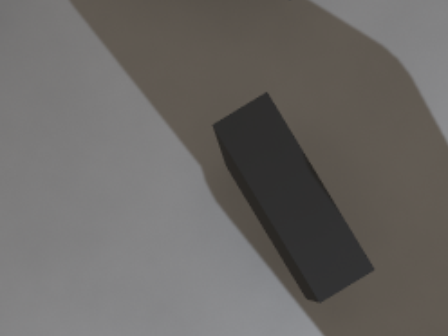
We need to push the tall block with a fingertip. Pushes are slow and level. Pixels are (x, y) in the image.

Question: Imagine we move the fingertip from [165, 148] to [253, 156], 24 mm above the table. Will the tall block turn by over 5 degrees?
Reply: Yes
